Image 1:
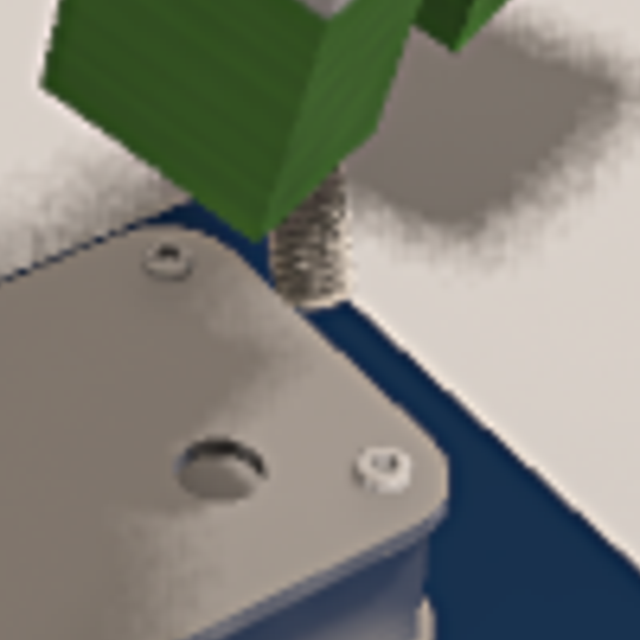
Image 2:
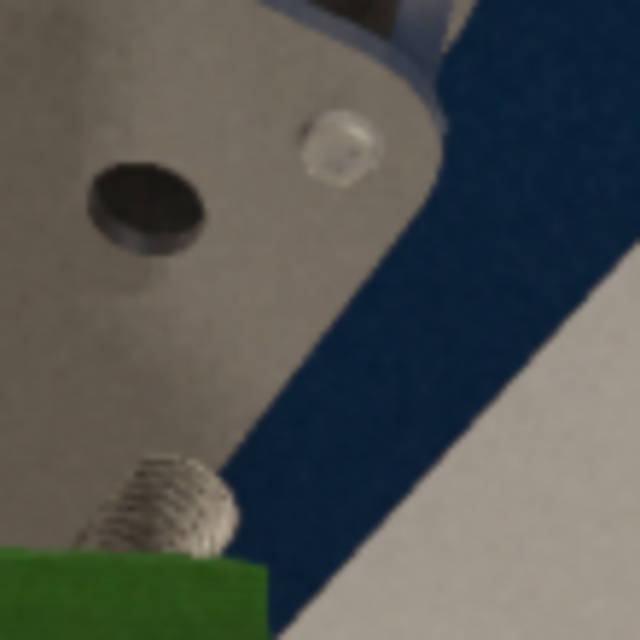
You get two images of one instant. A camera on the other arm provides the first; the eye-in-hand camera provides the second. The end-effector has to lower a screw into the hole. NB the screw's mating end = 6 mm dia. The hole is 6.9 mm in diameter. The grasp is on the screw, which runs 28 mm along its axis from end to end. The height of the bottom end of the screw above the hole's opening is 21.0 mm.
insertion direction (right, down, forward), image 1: [-0.02, 0.83, 0.56]
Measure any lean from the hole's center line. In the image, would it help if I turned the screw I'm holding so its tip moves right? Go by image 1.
No
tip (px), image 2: (184, 499)
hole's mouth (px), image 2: (145, 210)
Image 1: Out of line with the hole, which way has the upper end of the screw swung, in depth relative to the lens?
Away from the lens
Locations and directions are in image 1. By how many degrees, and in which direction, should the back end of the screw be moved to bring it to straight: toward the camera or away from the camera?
13°, toward the camera
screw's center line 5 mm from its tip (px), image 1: (308, 228)
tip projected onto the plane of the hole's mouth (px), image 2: (266, 222)
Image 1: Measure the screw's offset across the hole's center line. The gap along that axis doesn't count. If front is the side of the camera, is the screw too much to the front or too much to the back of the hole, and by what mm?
Too much to the front, 2.9 mm.
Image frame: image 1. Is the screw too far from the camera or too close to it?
Too close to the camera, by 2.9 mm.
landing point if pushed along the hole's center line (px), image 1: (299, 503)
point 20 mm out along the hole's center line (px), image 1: (231, 268)
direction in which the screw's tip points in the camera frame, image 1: [0.13, 0.93, 0.35]
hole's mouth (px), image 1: (220, 470)
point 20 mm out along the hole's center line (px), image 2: (56, 467)
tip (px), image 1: (315, 290)
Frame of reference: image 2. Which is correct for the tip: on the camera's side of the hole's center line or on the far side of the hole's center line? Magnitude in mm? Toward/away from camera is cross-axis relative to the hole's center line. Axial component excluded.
camera's side, 1.7 mm
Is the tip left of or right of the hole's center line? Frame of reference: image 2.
right
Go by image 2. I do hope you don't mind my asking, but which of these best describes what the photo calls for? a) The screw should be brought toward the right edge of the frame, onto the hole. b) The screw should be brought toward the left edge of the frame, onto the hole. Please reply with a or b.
b
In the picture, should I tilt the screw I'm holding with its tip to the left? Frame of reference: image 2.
Yes
